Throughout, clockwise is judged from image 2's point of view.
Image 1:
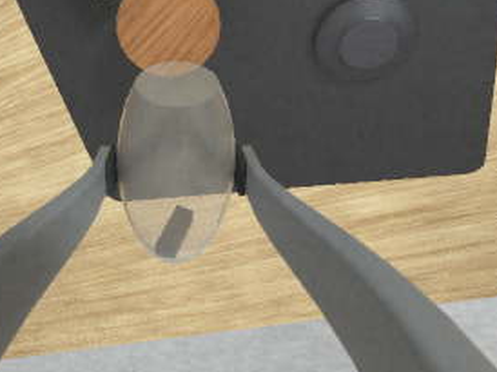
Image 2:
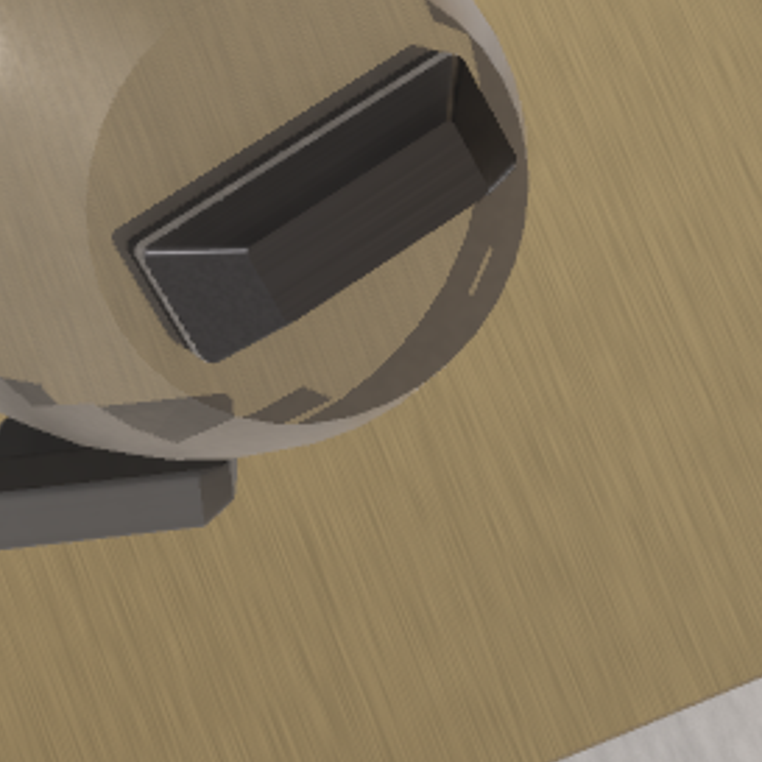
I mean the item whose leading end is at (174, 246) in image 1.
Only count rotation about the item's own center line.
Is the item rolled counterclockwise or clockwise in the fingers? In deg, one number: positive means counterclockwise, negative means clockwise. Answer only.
24
